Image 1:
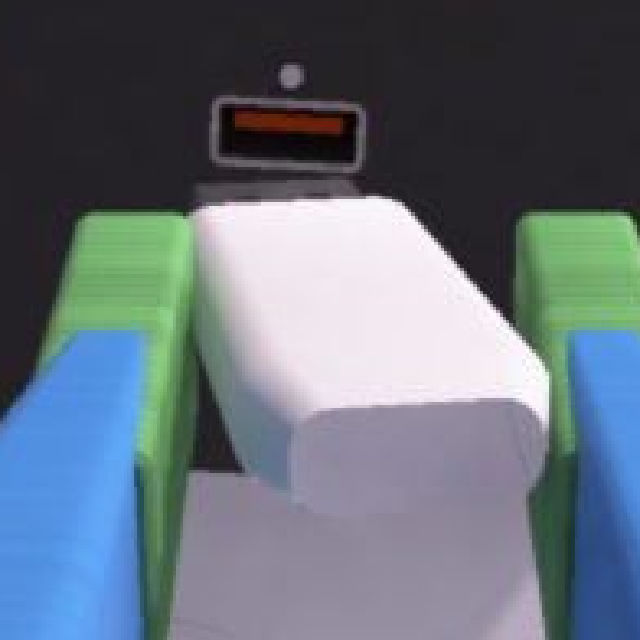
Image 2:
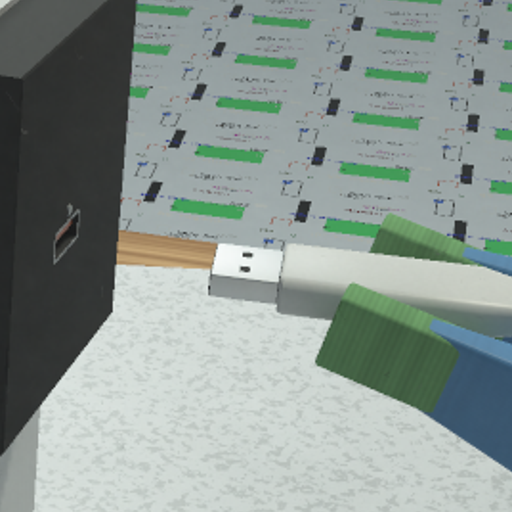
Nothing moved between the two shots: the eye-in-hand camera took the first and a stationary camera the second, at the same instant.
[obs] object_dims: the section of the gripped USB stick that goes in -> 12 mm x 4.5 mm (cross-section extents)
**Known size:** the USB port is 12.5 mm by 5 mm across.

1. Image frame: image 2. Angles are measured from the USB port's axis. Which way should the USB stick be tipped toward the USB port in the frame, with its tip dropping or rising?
rising
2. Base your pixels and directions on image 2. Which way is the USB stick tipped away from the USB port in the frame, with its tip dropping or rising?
dropping
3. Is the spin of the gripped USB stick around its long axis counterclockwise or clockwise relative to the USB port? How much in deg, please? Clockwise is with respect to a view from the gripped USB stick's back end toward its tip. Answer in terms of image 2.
4° counterclockwise
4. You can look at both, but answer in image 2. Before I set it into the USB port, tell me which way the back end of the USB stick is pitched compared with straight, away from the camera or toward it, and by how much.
Away from the camera by 9°
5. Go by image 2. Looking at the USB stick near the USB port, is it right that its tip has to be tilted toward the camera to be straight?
No
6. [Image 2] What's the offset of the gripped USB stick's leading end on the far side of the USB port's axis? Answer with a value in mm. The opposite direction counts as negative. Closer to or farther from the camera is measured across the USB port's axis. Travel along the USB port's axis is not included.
-0.5
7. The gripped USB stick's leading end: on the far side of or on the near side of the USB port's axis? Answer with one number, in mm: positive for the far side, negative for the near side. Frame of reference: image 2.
-0.5
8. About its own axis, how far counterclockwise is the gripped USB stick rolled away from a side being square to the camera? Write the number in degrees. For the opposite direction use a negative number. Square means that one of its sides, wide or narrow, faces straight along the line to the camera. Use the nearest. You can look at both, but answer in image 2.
29
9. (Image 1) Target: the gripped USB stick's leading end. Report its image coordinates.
(270, 209)
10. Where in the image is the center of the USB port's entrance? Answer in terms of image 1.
(287, 134)
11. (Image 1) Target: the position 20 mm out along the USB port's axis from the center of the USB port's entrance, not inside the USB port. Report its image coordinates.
(283, 182)
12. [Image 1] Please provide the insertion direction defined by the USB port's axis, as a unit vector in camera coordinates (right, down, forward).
[0.02, -0.11, 0.99]
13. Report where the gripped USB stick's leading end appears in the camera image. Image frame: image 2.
(212, 269)
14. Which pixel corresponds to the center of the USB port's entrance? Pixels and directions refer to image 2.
(66, 236)
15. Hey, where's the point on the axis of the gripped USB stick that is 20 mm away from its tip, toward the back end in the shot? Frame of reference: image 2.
(327, 283)
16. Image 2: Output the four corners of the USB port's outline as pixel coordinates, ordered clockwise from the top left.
(78, 211), (76, 235), (54, 261), (55, 236)
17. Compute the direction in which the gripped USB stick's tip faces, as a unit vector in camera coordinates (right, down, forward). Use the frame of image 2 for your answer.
[-0.95, -0.13, 0.28]
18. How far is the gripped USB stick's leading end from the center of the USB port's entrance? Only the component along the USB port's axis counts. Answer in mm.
27.7 mm
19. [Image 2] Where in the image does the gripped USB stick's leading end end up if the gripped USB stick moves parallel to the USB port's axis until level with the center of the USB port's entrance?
(64, 239)
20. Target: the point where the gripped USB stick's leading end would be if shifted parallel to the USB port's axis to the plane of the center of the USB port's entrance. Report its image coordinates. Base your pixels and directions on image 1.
(278, 139)
